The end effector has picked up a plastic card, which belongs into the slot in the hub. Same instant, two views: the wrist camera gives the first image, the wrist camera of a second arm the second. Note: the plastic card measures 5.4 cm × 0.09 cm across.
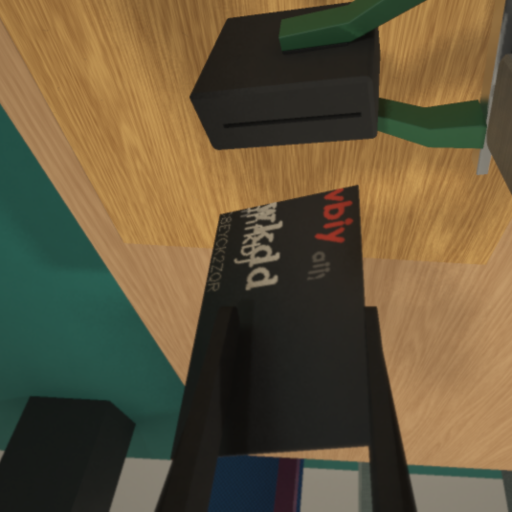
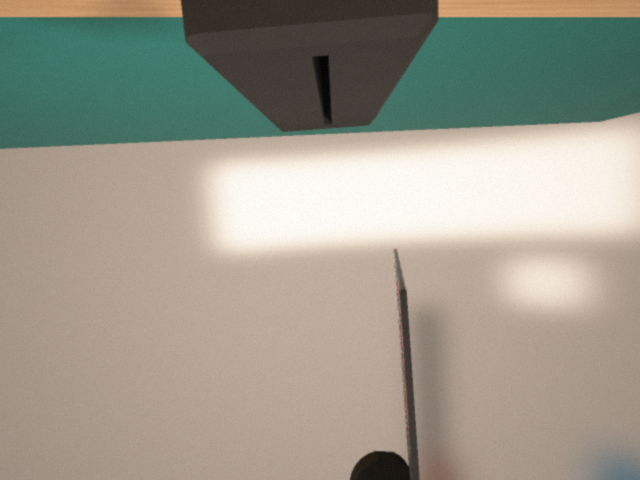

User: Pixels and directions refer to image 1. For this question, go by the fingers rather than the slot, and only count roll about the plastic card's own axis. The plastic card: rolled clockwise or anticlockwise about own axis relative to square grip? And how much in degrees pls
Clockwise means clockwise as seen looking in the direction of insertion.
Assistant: anticlockwise, 16.7°

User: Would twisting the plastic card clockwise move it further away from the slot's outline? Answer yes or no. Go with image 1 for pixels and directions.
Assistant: No

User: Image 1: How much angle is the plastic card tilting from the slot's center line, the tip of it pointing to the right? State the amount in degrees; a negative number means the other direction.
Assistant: -4.9

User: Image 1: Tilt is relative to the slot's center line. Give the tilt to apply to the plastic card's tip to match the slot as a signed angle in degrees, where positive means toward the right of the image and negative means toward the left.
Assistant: +4.9°

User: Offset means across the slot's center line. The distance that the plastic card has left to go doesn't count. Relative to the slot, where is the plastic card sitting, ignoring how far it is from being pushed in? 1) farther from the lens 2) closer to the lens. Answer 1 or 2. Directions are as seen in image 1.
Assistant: 1

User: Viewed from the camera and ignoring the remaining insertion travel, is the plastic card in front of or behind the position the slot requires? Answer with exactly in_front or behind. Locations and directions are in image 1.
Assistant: behind

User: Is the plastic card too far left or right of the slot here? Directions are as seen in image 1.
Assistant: right

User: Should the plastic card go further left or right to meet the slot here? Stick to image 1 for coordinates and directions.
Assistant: left
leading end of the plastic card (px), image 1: (286, 200)
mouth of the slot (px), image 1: (290, 120)
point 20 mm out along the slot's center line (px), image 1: (282, 154)
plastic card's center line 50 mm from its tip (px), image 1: (276, 323)
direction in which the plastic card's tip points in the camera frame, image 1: [0.00, -0.80, 0.60]
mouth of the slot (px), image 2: (325, 103)
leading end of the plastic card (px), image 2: (397, 261)
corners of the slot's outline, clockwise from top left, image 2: (311, 57), (328, 56), (332, 123), (324, 124)
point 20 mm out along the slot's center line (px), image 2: (332, 210)
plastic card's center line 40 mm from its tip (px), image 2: (411, 457)
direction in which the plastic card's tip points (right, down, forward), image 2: [-0.08, -0.99, -0.06]
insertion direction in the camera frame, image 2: [-0.07, -0.99, -0.15]
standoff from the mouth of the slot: 3.1 cm
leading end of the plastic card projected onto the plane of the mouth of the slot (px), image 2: (391, 97)
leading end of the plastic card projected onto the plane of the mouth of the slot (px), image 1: (298, 145)
